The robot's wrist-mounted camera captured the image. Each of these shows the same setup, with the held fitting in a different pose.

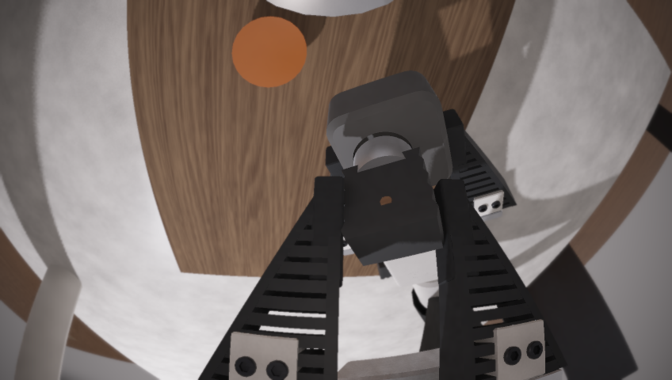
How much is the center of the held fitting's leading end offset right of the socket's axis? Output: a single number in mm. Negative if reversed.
0.0

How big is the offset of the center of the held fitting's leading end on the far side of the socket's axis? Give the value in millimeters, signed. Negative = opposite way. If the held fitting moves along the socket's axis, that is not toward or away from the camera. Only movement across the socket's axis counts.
-0.1

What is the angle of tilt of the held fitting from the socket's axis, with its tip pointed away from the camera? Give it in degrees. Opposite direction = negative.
0

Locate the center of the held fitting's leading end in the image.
(384, 159)

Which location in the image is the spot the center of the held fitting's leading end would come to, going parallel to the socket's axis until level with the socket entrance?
(383, 157)

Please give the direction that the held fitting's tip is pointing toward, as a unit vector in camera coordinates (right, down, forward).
[0.02, -0.71, 0.70]

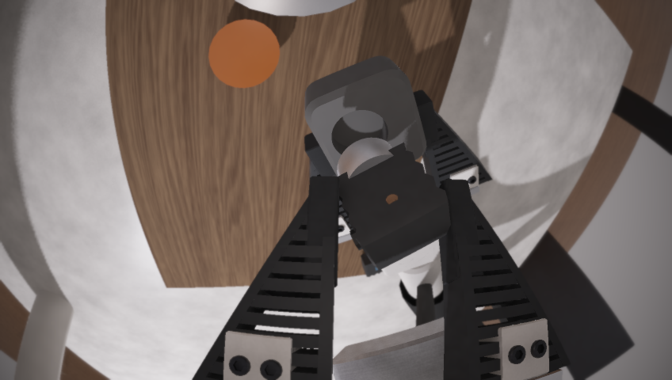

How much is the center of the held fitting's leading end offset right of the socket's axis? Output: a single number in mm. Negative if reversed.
-1.1

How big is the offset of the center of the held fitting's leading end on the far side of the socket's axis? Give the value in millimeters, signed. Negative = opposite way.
3.7

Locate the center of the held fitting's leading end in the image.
(365, 163)

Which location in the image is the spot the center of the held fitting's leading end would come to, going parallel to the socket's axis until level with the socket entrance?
(359, 143)

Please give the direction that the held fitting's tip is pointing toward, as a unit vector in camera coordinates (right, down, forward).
[-0.28, -0.64, 0.72]
